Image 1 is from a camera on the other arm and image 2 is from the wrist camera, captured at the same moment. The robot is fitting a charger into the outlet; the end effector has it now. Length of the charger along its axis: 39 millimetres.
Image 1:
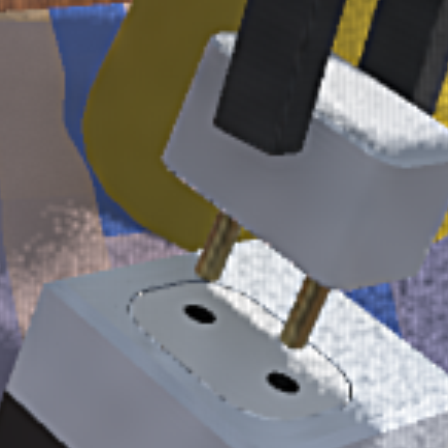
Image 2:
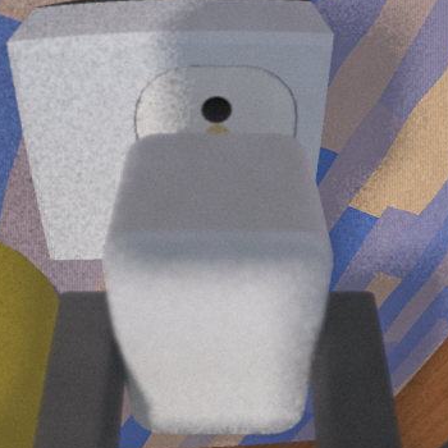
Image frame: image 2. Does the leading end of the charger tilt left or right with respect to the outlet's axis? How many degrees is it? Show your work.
Leading end at [217, 181]
30 mm back along its center line: [217, 305]
If it were straight, that would be at [226, 304]
The difference has a component of 9.4 px left
At about 7.36 px/mm, that's 9.4 / 7.36 = 1.3 mm
Its back end leans asin(1.3 / 30) = 2° that way, so its leading end points right
Answer: right, 2 degrees

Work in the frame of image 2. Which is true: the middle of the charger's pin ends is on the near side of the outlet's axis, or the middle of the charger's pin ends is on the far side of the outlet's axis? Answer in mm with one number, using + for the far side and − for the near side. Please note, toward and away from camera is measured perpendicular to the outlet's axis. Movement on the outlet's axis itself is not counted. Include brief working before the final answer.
Image 2: leading end at [217, 181], outlet at [215, 156]
Image 1: leading end at [247, 309], outlet at [240, 347]
Let g be the gap along the axis, d the offset away from image 2's camera, and s the offset to the right in image 2
s ≈ -0.1 mm
In image 2 it looks 4.5 mm out along the axis: 0.52 g + 0.86 d = 4.5
In image 1 it looks 5.9 mm out along the axis: 0.88 g + 0.22 d - 0.42 s = 5.9
Solving: g = 6.3 mm, d = 1.4 mm
Answer: 1.4
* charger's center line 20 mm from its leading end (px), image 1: [295, 200]
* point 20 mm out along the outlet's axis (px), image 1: [284, 241]
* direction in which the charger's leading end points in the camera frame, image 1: [-0.34, 0.86, 0.37]
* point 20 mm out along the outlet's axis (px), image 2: [221, 222]
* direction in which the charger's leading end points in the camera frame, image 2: [0.00, -0.69, 0.72]
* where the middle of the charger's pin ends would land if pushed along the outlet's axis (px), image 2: [216, 162]
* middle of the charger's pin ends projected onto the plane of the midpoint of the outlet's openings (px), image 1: [234, 342]

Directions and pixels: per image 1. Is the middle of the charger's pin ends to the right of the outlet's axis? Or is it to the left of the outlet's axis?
left

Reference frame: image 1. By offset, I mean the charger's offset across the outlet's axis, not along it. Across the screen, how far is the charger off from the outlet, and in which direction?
1.2 mm to the left

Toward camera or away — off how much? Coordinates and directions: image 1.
0.7 mm away from the camera.

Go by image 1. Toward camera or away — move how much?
0.7 mm toward the camera.
